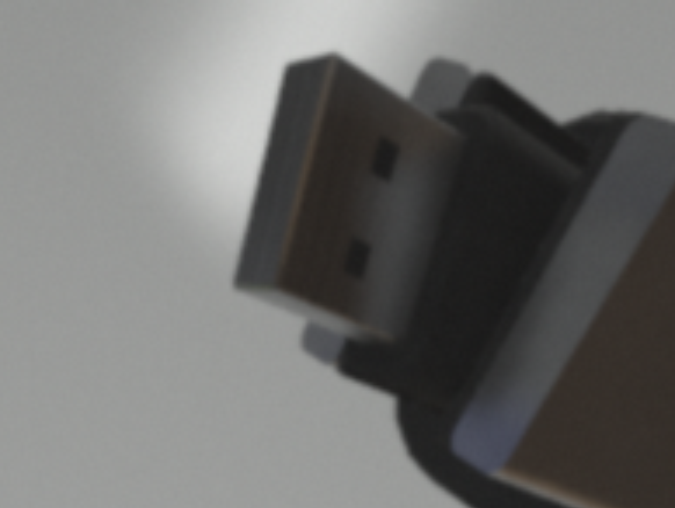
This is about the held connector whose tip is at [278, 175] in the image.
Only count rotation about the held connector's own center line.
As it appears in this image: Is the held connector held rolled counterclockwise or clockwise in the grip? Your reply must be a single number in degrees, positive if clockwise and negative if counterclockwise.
-16
